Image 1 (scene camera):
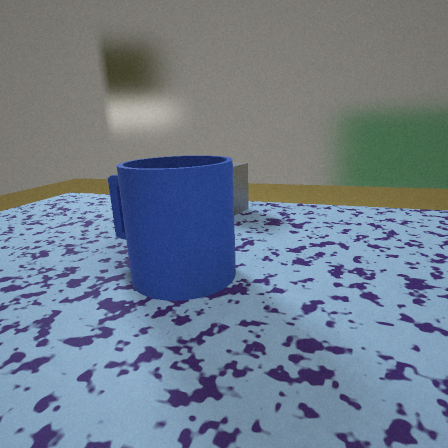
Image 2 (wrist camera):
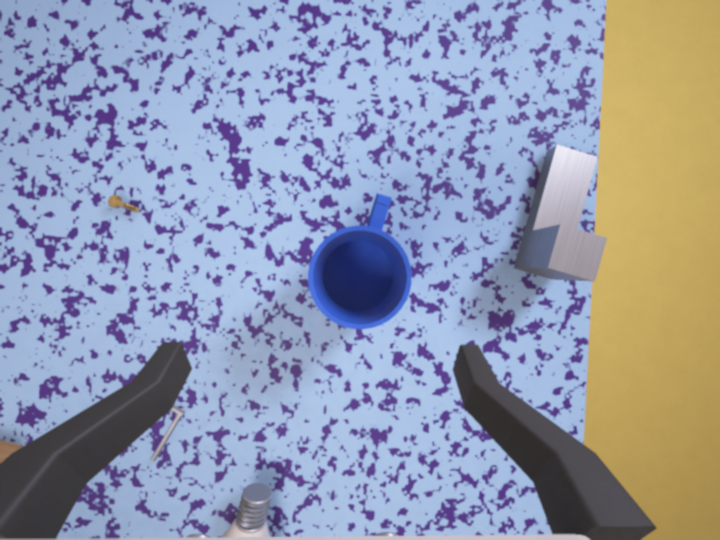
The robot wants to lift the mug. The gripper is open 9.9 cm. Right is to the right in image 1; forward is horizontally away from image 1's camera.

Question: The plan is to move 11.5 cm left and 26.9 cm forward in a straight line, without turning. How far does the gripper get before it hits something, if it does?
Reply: All the way
